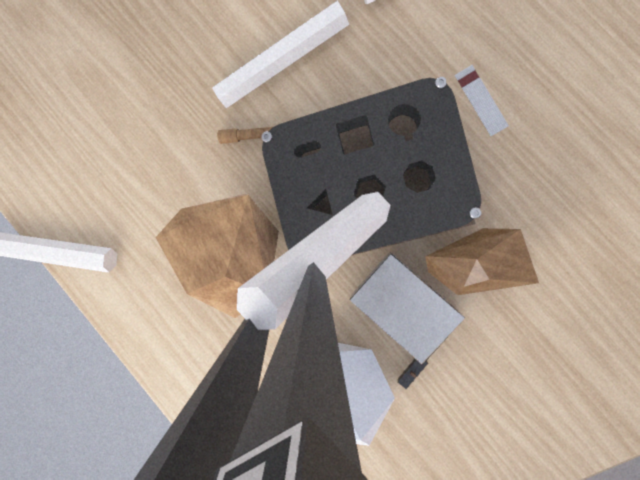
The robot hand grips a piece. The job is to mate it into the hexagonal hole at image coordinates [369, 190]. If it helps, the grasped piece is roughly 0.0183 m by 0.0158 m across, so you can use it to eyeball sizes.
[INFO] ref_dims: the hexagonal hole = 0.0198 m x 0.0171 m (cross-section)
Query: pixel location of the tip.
(374, 208)
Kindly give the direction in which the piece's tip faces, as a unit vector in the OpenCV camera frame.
[0.50, -0.40, 0.77]
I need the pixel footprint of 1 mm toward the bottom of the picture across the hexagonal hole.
1.7
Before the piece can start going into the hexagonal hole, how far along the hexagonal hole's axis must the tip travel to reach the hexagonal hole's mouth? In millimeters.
Unclear from nearly end-on: about 5 to 31 mm. A look from the side would settle it.
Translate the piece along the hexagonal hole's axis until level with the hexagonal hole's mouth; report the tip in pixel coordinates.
(374, 210)
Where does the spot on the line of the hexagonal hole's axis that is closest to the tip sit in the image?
(368, 185)
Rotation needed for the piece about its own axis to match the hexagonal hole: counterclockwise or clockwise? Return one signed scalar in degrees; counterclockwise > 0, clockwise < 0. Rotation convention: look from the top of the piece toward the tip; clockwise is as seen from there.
2
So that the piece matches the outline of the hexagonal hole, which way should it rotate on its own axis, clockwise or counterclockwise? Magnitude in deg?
counterclockwise, 2°
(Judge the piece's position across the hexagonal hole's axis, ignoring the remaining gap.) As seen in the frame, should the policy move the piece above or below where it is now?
Above
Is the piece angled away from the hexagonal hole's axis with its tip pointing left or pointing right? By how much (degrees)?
right, 22°
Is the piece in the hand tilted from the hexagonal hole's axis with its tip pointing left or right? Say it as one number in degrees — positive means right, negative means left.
22
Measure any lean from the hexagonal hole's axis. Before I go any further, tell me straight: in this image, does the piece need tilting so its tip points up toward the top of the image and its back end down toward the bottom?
No
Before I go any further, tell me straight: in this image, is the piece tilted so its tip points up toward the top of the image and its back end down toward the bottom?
Yes
